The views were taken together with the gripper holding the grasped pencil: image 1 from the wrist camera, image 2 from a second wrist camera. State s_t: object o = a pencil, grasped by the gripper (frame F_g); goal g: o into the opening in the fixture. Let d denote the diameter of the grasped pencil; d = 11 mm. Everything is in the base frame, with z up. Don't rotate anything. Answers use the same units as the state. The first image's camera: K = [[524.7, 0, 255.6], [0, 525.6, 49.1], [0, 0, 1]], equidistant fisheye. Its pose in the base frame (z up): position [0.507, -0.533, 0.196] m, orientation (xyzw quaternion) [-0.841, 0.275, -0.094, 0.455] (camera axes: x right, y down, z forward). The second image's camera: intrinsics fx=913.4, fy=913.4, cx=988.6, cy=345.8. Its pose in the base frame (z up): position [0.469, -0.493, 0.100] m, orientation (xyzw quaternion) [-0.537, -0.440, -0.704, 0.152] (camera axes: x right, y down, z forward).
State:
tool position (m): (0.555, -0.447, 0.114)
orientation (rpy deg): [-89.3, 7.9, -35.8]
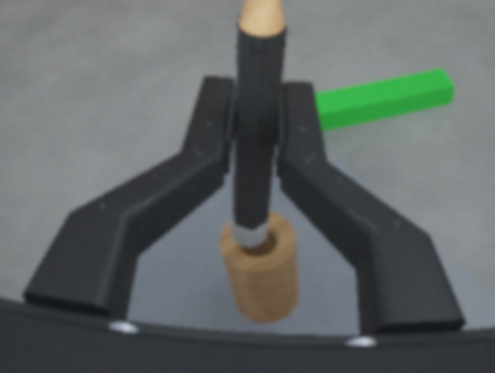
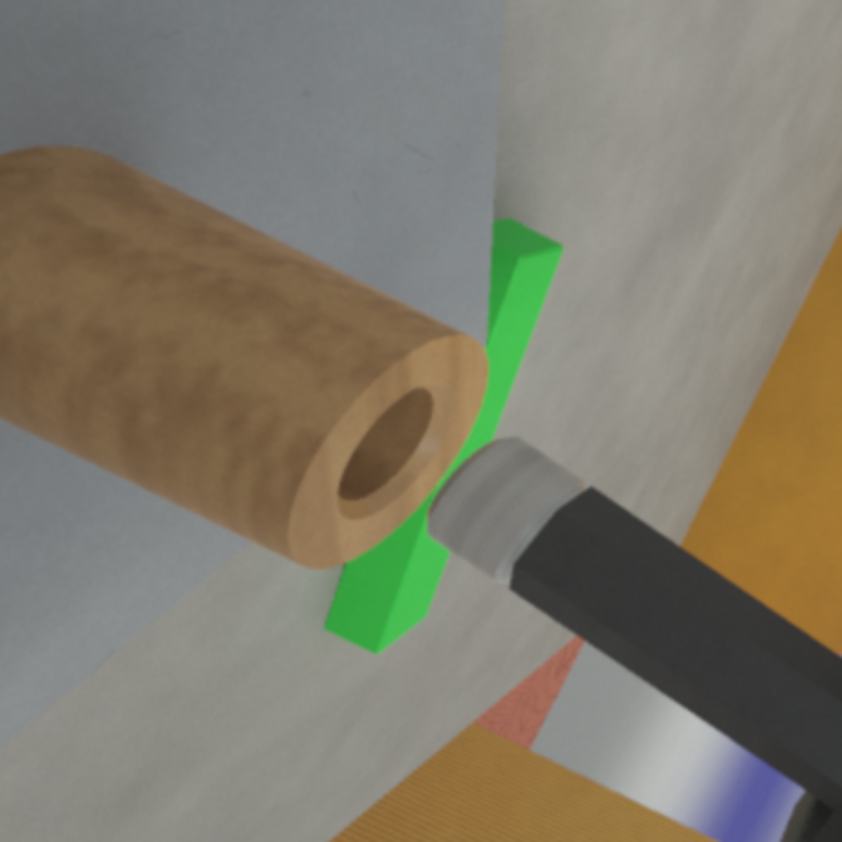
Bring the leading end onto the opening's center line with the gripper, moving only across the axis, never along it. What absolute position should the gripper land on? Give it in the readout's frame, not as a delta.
(0.558, -0.445, 0.114)
